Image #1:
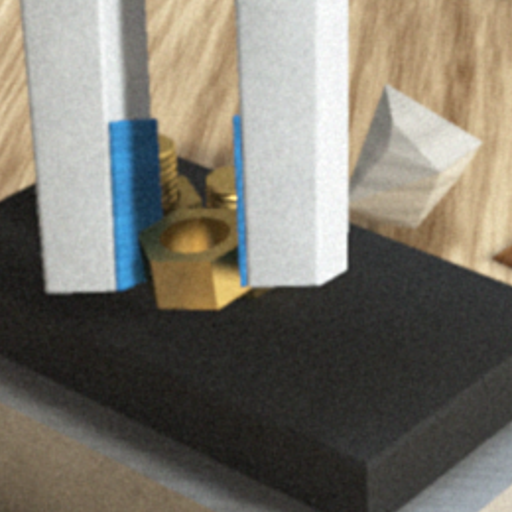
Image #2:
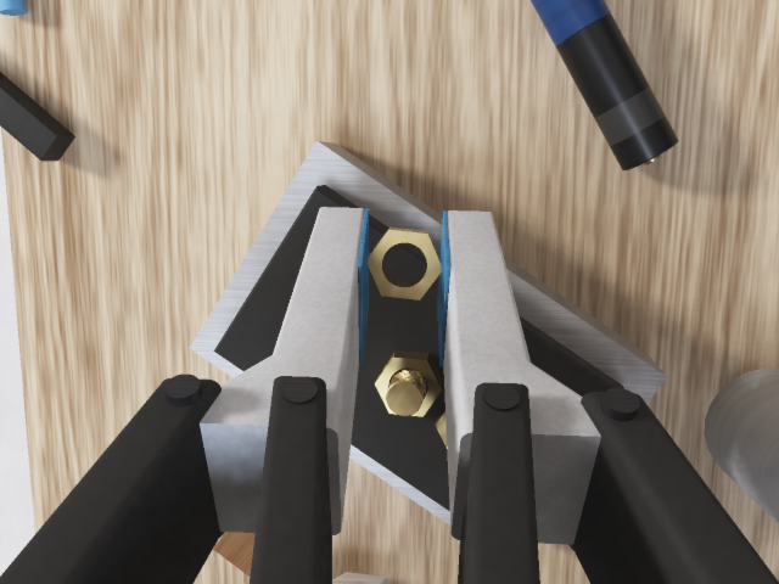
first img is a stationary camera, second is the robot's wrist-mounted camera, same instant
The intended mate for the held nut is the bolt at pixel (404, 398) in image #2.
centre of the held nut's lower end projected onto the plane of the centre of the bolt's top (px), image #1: [202, 289]
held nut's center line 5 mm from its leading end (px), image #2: [404, 263]
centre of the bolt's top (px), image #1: [234, 178]
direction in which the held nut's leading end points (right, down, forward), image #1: [0.11, 0.88, 0.45]
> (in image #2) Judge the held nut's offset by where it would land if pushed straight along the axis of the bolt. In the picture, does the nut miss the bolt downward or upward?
It misses upward in the picture.
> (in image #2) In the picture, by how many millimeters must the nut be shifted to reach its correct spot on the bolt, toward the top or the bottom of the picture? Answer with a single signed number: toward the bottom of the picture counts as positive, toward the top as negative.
+28.9 mm
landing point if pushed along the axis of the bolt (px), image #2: [405, 260]
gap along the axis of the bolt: 0.9 mm
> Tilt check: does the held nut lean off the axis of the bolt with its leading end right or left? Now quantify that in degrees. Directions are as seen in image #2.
6° left
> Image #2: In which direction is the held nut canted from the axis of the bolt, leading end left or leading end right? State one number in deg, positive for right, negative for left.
-6
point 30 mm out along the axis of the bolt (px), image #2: [384, 454]
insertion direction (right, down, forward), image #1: [0.01, 0.89, 0.46]
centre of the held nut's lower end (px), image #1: [202, 282]
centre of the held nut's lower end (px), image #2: [404, 260]
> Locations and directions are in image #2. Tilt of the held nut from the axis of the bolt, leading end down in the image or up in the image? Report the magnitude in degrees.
0°
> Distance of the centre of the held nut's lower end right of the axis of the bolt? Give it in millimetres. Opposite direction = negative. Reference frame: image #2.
0.1
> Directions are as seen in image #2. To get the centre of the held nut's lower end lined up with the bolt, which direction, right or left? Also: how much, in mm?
0.1 mm left
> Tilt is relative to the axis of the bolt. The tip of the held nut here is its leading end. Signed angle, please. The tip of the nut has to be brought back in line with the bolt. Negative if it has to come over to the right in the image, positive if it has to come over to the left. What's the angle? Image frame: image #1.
6°
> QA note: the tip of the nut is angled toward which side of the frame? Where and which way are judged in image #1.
Right
